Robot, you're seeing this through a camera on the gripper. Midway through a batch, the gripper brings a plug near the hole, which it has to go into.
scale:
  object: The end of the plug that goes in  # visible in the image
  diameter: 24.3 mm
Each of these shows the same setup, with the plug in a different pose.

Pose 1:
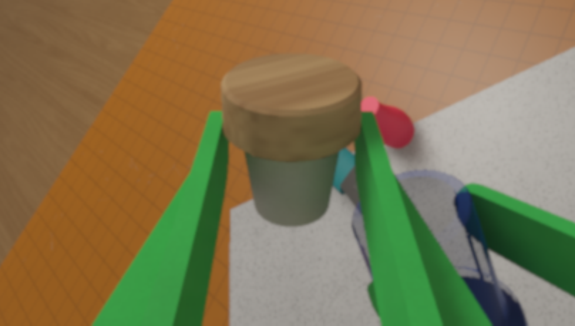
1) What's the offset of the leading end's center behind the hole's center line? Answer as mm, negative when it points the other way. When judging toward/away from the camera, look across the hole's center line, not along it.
+4.3
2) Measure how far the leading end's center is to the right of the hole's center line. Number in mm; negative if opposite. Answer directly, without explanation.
-27.8
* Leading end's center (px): (291, 202)
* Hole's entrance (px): (409, 208)
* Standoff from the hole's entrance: 11.7 mm

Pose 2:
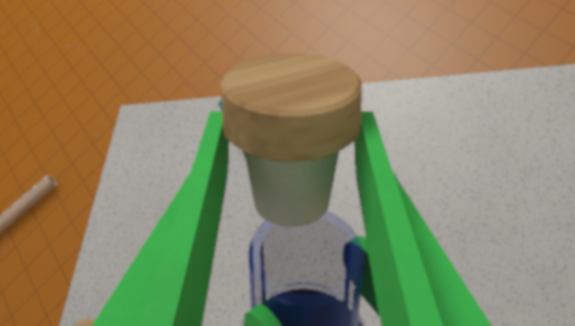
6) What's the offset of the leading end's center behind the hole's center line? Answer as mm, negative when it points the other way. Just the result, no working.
-1.0
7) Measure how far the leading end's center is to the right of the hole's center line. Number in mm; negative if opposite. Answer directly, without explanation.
-3.9
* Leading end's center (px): (291, 202)
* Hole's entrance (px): (305, 251)
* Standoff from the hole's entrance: 19.7 mm
